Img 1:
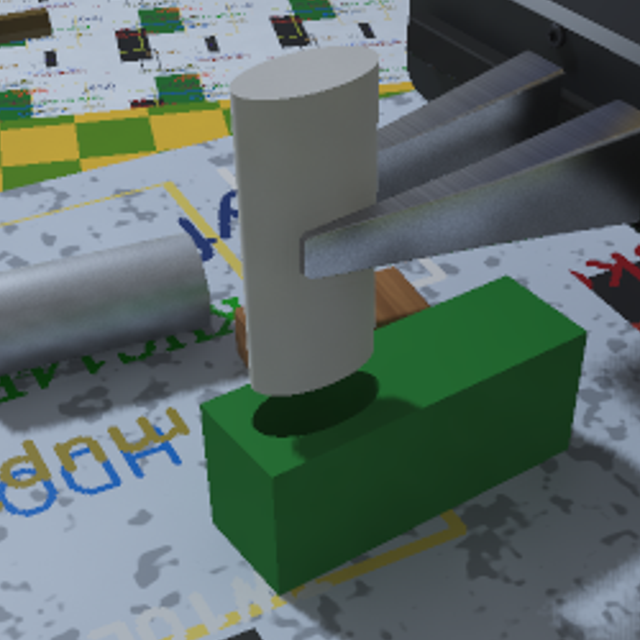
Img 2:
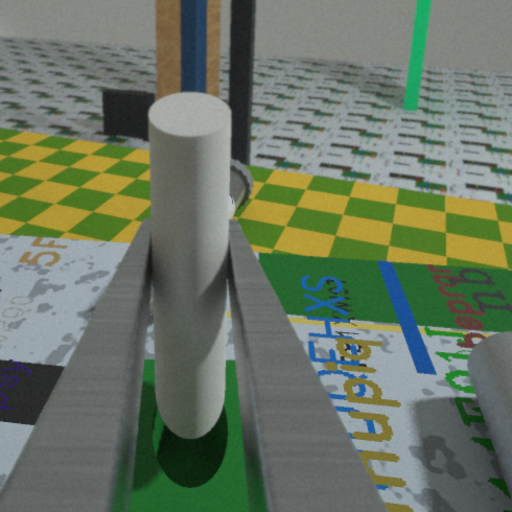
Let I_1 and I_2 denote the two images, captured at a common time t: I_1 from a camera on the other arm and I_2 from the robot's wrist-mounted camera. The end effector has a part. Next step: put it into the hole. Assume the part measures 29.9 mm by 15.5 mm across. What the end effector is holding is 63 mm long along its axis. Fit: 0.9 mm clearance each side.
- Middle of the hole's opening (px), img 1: (317, 402)
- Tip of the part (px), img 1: (312, 364)
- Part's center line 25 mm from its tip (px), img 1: (310, 261)
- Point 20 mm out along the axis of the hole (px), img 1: (315, 326)
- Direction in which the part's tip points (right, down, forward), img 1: [-0.01, 0.70, 0.72]
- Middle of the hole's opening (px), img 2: (190, 424)
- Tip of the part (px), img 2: (190, 383)
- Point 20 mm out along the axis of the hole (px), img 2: (190, 352)
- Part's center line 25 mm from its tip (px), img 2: (189, 287)
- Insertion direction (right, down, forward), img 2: [0.00, 0.95, 0.31]
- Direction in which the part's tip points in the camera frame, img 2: [0.01, 0.95, 0.31]
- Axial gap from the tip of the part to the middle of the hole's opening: 10.8 mm
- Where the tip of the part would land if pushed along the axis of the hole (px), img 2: (190, 421)
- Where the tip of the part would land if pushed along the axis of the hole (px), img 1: (314, 404)

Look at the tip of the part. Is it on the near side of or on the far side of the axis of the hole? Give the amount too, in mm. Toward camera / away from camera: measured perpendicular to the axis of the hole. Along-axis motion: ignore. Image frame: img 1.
0.5 mm to the near side

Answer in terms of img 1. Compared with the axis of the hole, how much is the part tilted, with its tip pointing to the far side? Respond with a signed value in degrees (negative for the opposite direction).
0
